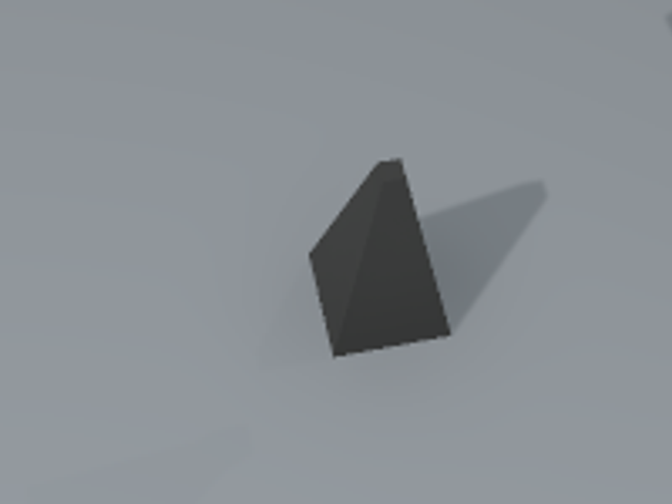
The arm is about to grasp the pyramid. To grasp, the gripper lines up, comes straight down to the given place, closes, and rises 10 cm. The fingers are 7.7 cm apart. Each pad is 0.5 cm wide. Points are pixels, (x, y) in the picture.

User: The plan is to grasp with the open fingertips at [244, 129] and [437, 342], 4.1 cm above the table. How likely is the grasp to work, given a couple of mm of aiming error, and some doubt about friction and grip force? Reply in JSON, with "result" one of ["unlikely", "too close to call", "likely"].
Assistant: {"result": "unlikely"}
